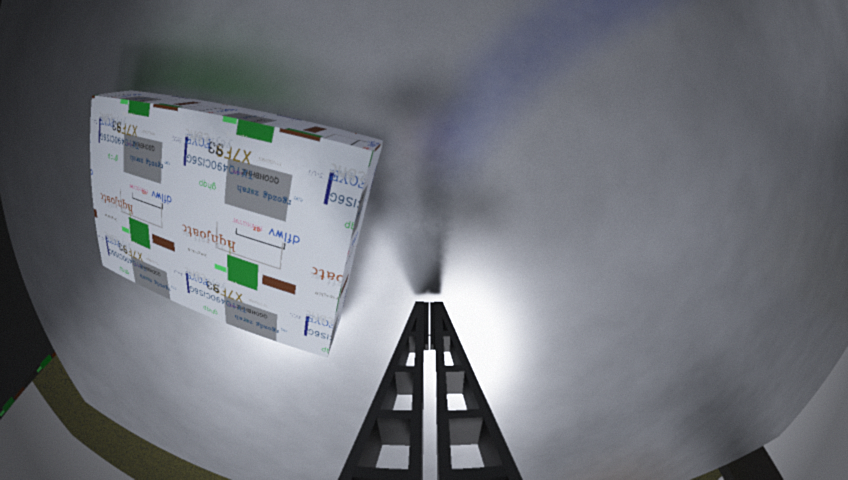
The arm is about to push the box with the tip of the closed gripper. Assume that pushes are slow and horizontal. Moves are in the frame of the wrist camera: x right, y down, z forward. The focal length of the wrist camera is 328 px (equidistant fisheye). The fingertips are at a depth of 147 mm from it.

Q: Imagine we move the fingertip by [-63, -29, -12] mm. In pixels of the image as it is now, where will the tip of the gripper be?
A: [285, 241]

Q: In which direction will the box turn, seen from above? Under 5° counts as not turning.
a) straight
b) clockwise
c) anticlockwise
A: a
